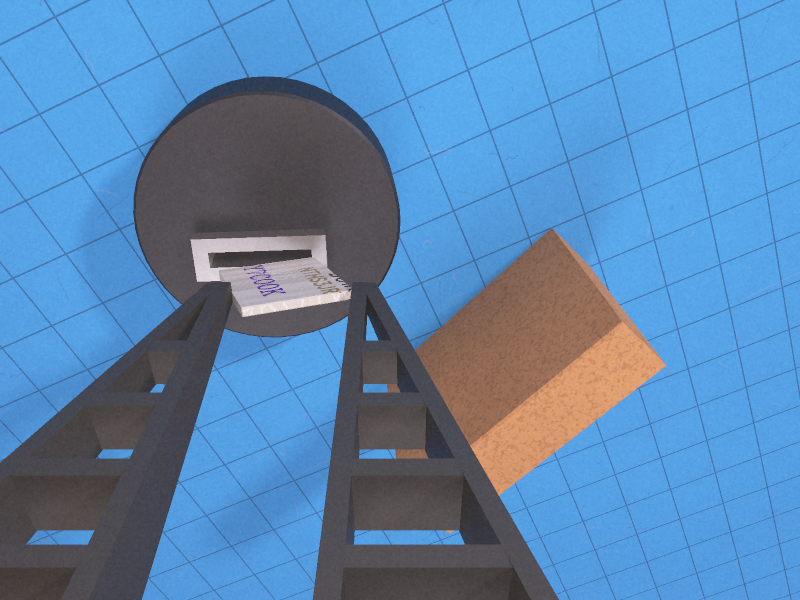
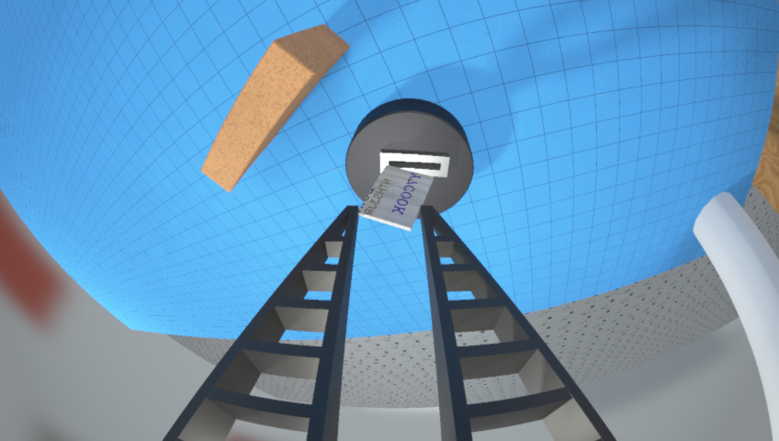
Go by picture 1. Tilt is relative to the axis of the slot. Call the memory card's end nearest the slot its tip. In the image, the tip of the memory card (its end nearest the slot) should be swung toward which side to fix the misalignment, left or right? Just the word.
right
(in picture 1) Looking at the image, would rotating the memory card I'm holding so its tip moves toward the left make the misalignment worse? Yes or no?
Yes
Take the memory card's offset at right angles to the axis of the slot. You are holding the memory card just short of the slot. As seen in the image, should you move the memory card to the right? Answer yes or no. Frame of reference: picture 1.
No
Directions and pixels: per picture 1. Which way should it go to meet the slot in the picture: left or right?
Left
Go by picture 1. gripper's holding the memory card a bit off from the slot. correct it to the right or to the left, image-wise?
to the left
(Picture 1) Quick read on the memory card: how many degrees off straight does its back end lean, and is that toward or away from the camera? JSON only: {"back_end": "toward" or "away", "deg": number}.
{"back_end": "toward", "deg": 14.7}
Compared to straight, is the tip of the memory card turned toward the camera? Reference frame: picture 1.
No
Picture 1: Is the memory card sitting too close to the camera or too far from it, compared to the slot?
Too close
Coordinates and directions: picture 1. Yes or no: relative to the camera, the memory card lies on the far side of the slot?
No
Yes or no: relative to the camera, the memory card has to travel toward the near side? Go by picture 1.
No
